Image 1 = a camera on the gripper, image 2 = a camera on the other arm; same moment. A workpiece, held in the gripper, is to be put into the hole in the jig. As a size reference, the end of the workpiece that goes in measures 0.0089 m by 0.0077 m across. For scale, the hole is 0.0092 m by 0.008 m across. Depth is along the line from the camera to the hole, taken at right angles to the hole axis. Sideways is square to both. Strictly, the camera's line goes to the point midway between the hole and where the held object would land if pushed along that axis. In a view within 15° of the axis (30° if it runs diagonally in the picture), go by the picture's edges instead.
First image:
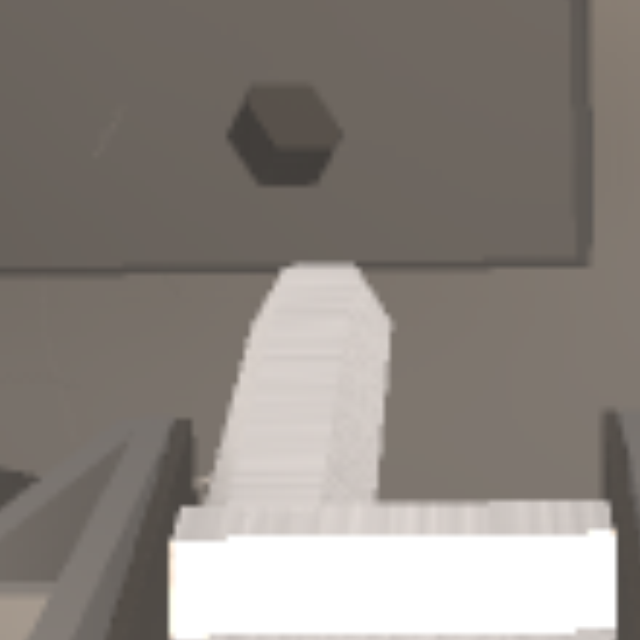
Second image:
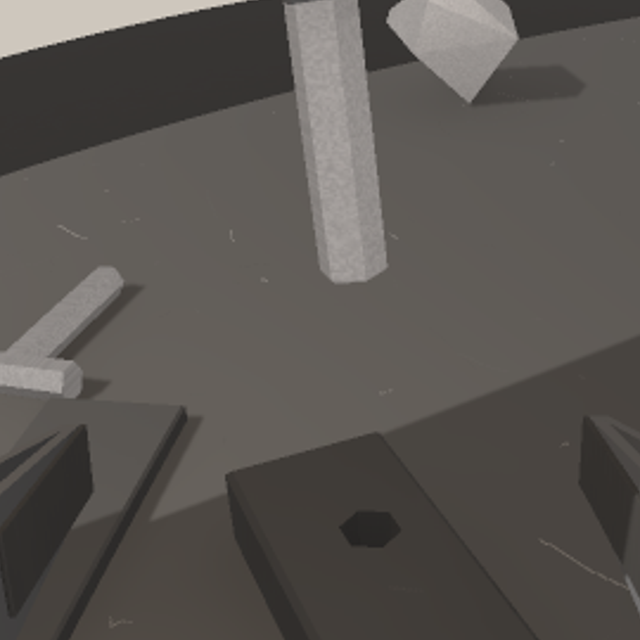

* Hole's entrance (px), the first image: (284, 135)
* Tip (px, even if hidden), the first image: (322, 321)
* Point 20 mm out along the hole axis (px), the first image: (246, 210)
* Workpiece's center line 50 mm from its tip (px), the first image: (267, 631)
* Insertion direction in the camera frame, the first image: [0.07, -0.35, 0.93]
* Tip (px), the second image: (354, 272)
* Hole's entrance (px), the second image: (370, 528)
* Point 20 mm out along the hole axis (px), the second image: (364, 414)
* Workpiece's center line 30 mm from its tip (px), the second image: (325, 45)
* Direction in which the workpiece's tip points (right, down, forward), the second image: [0.11, 0.85, 0.51]
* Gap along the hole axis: 37.2 mm
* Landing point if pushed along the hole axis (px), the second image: (365, 495)
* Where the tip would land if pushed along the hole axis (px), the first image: (380, 162)
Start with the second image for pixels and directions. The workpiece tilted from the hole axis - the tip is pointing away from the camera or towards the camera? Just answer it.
Towards
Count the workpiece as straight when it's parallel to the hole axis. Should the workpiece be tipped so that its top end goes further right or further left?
right
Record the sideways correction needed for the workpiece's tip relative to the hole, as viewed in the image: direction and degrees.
Left, 4°
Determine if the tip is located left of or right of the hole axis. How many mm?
Left, 0.5 mm
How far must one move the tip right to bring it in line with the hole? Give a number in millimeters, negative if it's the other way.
0.5
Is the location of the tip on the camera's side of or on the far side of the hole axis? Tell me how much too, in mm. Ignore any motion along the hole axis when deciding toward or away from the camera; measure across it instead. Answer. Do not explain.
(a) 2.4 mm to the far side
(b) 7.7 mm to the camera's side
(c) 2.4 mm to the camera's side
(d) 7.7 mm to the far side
d
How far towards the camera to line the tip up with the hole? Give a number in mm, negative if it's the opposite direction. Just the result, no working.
7.7
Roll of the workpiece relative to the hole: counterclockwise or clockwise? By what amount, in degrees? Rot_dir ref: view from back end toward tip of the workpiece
Clockwise, 1°
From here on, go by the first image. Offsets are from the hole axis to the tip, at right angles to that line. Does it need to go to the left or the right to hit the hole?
left
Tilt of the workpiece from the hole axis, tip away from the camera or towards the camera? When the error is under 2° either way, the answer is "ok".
Away
